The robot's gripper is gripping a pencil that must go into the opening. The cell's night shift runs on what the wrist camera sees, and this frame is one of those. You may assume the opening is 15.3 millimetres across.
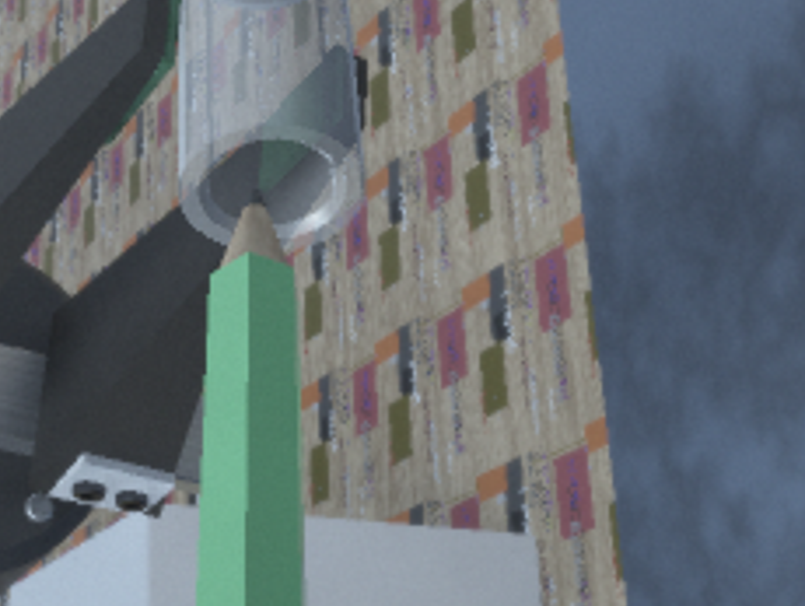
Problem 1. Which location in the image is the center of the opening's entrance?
(272, 190)
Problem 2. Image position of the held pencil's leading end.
(255, 192)
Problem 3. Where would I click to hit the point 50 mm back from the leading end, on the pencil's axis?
(252, 495)
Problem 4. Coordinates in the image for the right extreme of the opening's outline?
(335, 187)
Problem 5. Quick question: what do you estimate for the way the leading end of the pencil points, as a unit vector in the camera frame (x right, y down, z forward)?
[0.00, -0.44, 0.90]
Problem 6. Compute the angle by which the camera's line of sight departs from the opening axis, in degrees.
48°
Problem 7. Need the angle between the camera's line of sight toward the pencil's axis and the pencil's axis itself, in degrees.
34°
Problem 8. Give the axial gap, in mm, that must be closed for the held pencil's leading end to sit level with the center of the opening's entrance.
4.5 mm
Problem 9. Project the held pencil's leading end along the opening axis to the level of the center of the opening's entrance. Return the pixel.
(254, 164)
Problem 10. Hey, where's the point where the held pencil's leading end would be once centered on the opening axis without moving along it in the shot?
(273, 218)
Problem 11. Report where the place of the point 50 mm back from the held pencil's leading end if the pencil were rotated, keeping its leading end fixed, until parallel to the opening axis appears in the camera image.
(271, 579)
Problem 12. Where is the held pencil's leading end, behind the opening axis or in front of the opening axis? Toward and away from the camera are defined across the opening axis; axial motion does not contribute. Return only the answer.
in front
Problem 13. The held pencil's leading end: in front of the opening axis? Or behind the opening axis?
in front
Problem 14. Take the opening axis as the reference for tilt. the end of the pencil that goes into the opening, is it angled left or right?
right
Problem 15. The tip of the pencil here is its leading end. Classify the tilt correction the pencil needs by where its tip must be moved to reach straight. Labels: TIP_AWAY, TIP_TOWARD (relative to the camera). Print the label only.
TIP_TOWARD
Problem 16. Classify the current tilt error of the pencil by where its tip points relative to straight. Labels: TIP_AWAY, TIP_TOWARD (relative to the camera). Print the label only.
TIP_AWAY
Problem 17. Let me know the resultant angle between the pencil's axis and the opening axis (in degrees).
14°
